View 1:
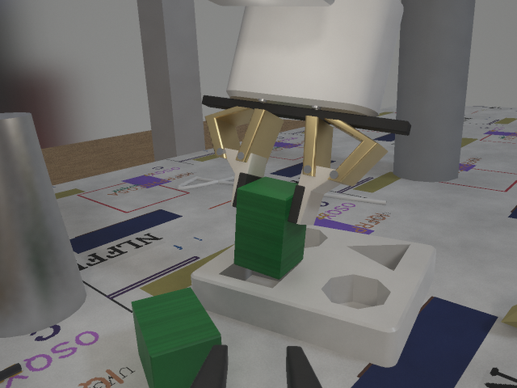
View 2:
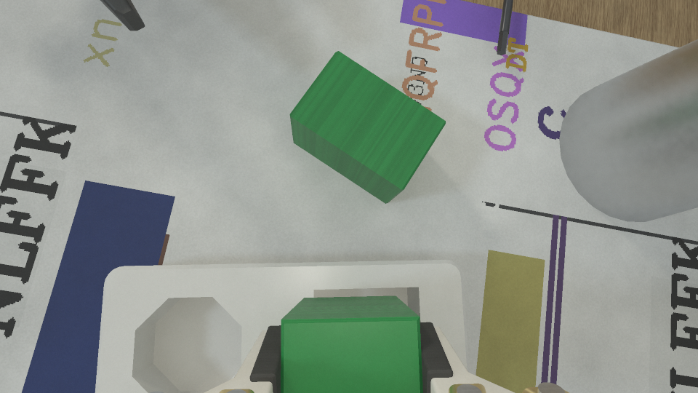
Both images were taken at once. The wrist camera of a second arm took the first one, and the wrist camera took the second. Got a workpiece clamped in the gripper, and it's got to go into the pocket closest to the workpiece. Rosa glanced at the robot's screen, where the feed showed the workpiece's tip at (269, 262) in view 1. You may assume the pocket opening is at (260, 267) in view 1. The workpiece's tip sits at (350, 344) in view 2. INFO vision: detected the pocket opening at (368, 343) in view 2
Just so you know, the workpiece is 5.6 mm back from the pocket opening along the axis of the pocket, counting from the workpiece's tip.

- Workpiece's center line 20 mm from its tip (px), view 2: (351, 359)
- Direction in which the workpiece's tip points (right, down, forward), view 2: [0.00, 0.14, 0.99]
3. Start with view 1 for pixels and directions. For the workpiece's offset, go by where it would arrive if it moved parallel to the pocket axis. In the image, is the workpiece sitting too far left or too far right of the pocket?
Right
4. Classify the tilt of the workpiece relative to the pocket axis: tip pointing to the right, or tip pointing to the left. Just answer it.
Left
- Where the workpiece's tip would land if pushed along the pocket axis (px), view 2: (349, 341)
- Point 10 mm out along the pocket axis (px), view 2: (372, 349)
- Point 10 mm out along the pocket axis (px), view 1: (260, 253)
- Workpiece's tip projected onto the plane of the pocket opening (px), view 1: (269, 270)
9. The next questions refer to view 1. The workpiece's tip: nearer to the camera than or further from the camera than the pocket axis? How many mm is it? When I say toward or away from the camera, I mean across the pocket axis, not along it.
4.5 mm nearer
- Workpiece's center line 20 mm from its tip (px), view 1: (271, 232)
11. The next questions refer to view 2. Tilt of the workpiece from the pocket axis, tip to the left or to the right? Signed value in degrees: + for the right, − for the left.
+5
